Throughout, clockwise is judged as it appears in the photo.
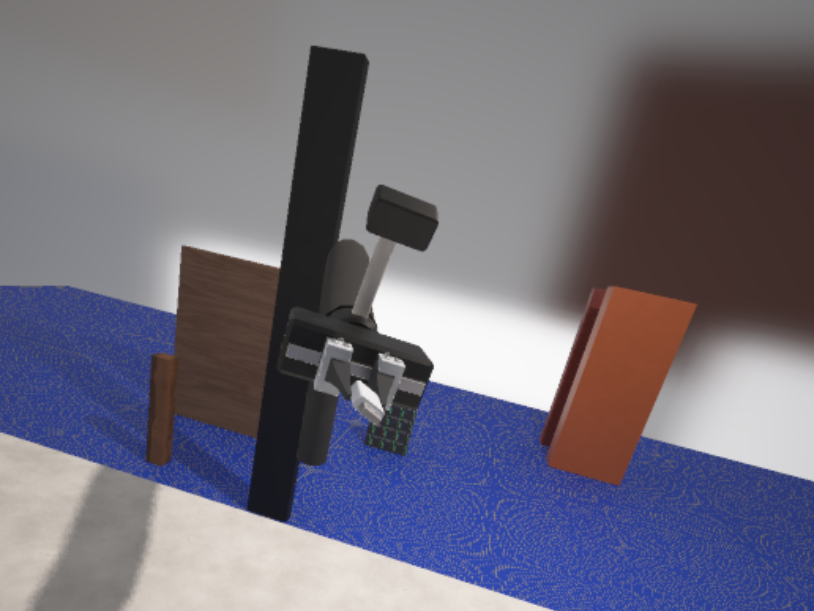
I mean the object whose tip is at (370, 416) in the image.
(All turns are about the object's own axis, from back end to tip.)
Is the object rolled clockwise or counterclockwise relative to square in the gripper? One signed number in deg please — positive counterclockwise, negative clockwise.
-23
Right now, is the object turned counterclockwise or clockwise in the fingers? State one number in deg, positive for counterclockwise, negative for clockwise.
-23
